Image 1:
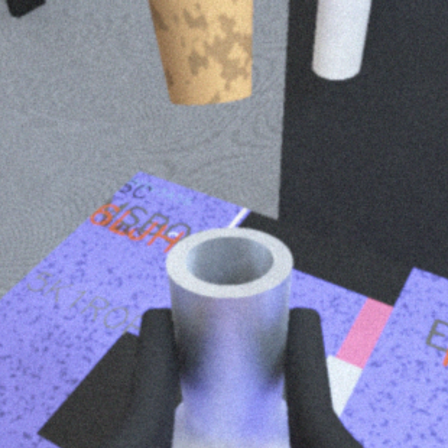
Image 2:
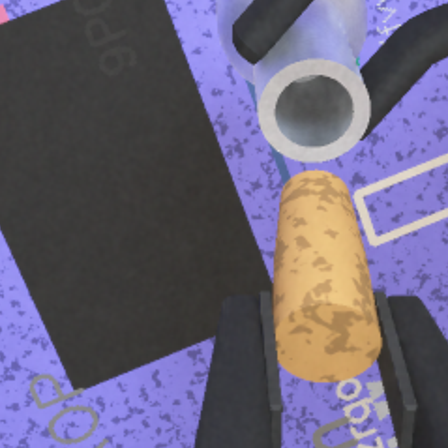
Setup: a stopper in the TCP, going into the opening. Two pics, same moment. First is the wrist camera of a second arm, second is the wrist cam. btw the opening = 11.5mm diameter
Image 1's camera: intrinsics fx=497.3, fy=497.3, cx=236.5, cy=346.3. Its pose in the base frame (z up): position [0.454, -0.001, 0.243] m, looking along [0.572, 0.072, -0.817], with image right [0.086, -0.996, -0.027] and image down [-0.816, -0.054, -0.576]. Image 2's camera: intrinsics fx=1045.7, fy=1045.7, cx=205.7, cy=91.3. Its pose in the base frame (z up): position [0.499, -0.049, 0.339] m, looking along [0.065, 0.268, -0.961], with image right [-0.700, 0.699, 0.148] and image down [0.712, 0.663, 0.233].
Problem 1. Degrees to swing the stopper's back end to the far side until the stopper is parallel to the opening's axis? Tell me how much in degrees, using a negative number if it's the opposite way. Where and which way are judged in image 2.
-9
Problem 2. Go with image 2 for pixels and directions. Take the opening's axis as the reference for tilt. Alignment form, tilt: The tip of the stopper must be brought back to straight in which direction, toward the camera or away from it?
The tip must be brought back 9° away from the camera.
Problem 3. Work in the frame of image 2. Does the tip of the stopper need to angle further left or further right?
Further left
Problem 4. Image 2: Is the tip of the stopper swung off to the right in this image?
Yes.
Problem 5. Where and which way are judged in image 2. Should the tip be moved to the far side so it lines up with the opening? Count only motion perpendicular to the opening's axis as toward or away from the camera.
no
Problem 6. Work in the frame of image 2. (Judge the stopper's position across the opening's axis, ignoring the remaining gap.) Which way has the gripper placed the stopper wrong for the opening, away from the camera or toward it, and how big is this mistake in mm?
Away from the camera, 4 mm.
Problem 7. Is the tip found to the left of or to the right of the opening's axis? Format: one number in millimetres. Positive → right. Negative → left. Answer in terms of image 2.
-3
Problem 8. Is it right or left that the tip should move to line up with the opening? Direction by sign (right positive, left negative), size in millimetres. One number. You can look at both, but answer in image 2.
3
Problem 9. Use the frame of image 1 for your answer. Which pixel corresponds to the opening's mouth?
(229, 259)
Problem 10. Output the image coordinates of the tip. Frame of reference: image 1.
(210, 97)
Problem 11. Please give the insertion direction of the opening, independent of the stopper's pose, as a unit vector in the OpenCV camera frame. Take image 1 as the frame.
[0.01, 0.73, 0.68]
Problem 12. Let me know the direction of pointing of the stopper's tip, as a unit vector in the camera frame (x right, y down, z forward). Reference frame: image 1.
[0.08, 0.82, 0.56]
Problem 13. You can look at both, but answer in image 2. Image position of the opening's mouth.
(314, 111)
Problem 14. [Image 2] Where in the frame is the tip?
(314, 198)
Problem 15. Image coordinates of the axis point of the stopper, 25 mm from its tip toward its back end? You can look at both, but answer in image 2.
(326, 336)
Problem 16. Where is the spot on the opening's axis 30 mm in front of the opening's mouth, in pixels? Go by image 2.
(338, 211)
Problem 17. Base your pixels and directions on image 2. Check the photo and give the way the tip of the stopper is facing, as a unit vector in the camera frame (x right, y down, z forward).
[0.04, -0.52, 0.85]
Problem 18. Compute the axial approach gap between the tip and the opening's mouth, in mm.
18 mm
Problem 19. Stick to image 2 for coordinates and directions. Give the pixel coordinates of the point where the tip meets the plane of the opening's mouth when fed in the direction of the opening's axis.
(302, 139)
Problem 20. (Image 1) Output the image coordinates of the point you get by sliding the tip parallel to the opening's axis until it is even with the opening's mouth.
(216, 241)
